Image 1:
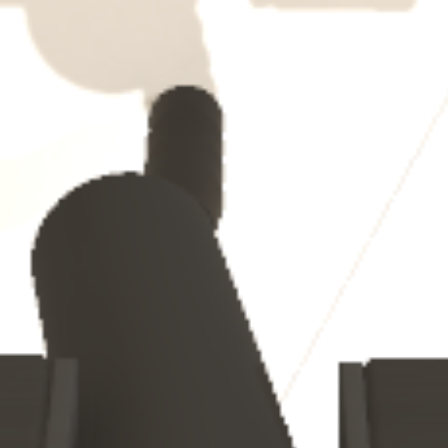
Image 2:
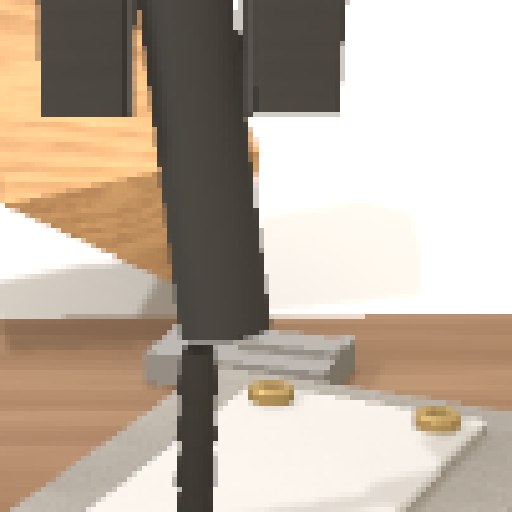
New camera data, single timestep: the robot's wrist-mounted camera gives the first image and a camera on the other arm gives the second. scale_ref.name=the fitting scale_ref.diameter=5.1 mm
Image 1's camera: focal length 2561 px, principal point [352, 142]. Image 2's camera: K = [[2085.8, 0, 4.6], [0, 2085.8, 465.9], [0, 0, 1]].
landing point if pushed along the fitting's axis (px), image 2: [225, 345]
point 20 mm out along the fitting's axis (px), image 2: [202, 184]
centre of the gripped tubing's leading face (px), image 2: [225, 331]
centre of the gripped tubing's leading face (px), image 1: [124, 258]
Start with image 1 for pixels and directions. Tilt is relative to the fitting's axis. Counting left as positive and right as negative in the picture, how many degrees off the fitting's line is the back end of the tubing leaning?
-8°
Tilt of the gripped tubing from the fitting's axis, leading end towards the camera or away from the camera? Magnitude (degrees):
towards, 3 degrees
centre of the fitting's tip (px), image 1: [181, 230]
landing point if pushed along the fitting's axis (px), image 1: [126, 248]
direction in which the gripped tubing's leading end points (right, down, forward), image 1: [-0.19, -0.33, 0.92]
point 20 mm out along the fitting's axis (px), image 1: [175, 351]
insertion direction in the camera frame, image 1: [-0.05, -0.28, 0.96]
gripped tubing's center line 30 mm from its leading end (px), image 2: [194, 80]
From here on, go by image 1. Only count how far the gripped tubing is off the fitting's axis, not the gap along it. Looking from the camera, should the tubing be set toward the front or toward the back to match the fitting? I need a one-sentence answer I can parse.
It should be set toward the front.
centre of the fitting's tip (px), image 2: [198, 348]
